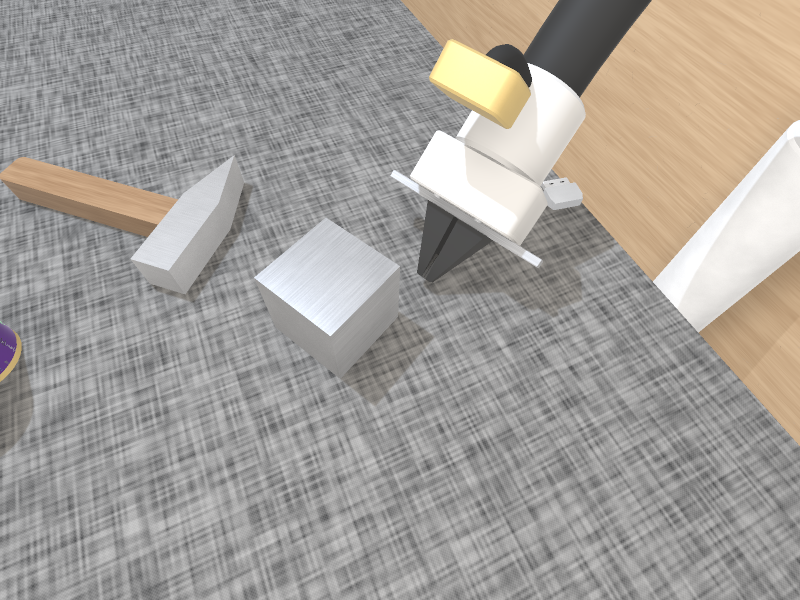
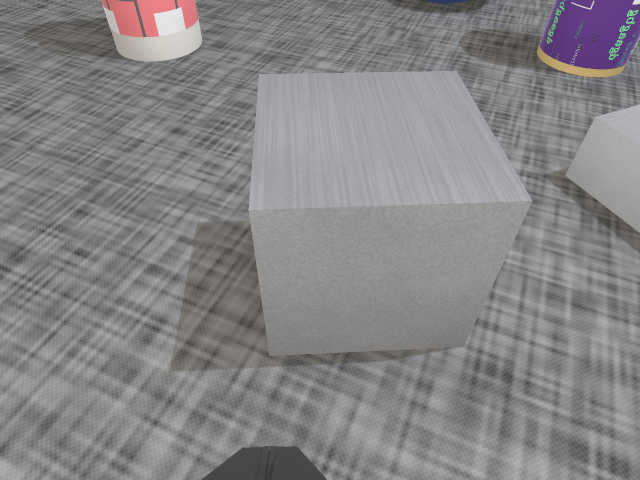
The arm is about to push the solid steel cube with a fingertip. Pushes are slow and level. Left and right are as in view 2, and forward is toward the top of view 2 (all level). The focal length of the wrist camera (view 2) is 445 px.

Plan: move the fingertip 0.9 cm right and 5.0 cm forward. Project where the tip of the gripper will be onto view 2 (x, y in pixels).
(308, 290)

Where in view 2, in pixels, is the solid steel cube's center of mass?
(363, 213)

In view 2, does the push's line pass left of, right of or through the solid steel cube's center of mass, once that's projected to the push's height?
Left of it

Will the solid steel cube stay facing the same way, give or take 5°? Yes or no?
No

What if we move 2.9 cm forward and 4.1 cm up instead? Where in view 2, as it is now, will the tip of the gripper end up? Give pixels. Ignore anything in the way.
(267, 255)
